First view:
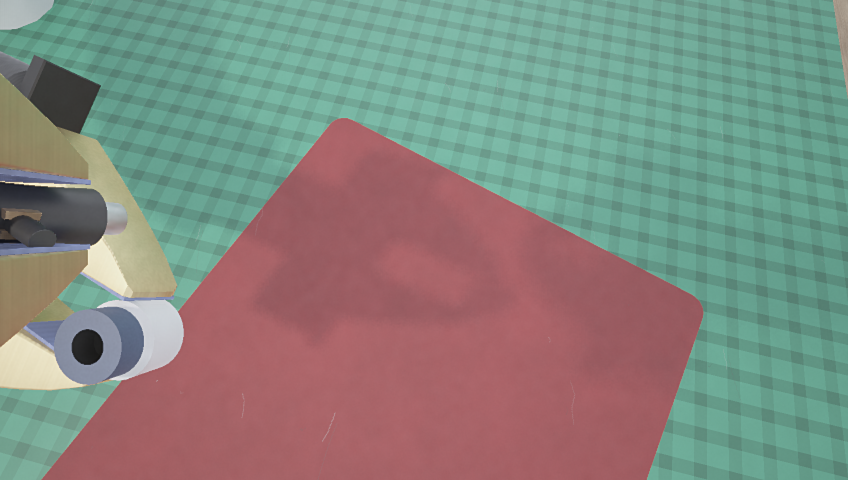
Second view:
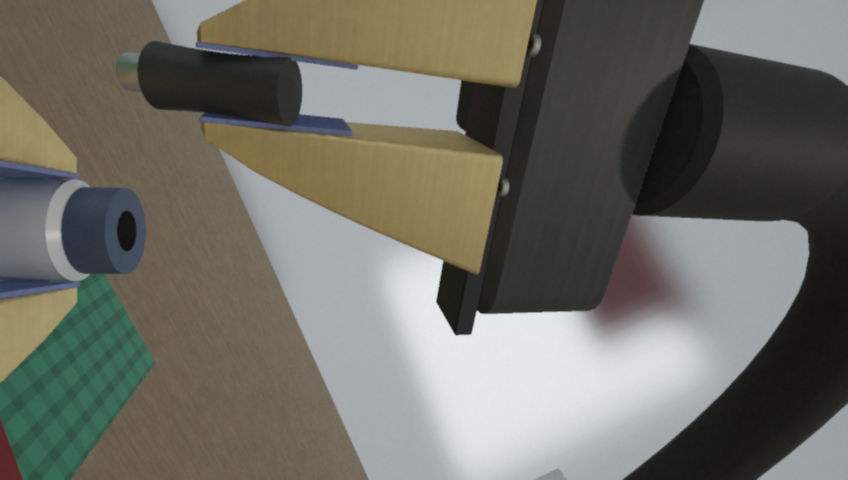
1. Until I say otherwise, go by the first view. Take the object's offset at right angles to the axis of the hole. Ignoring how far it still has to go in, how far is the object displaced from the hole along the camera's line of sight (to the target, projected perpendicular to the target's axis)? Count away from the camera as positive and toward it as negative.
-12 mm
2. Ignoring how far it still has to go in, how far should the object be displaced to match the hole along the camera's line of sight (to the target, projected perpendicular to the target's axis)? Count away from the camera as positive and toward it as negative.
+12 mm
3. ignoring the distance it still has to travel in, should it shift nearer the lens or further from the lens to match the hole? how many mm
further from the lens, 12 mm
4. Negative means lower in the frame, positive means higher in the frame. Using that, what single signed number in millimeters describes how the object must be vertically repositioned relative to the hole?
-32 mm
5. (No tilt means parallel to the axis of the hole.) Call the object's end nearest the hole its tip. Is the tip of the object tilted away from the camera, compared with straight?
No
